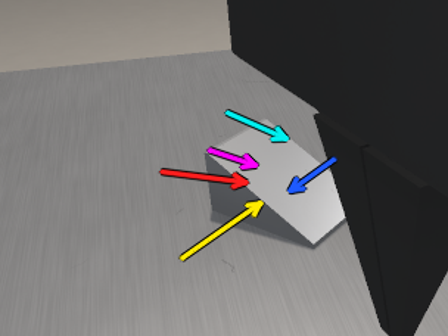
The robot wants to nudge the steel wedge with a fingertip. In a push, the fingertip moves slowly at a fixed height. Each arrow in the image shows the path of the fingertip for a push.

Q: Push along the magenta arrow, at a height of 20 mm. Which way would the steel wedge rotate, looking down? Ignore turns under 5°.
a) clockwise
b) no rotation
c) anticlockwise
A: b
